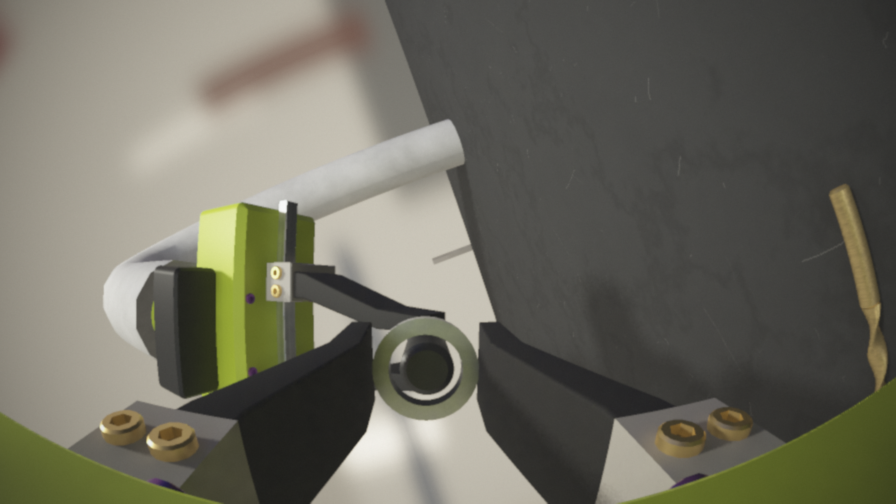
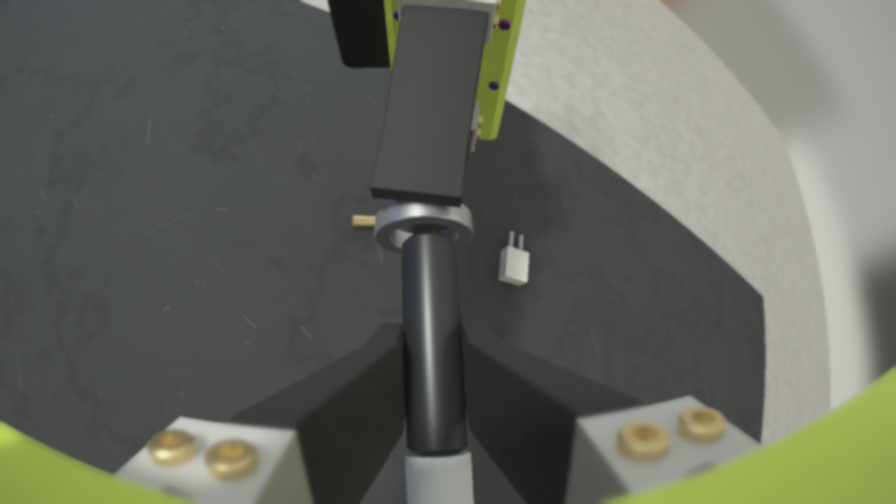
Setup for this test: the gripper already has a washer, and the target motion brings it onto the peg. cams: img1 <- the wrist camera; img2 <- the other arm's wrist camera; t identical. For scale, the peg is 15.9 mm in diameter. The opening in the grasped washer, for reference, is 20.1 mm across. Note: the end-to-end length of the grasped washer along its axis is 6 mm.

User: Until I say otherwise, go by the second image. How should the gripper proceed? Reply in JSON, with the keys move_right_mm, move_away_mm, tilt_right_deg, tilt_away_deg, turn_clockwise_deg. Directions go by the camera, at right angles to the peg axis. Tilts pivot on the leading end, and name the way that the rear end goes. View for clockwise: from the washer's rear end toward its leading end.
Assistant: {"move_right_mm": 1.3, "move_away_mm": 0.4, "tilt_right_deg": 0, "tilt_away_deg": 0, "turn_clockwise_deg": 0}
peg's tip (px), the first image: (427, 370)
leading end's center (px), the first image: (425, 366)
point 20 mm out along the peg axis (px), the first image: (427, 389)
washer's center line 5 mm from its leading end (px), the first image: (425, 370)
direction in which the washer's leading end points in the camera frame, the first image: [-0.06, 0.08, 0.99]
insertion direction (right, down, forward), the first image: [-0.06, 0.08, 0.99]
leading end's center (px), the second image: (424, 238)
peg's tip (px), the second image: (428, 239)
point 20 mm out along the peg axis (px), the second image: (426, 181)
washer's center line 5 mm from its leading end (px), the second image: (423, 223)
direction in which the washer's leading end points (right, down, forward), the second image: [0.05, 0.93, -0.37]
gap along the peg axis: 0 mm
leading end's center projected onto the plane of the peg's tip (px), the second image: (424, 239)
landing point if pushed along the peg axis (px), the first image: (425, 366)
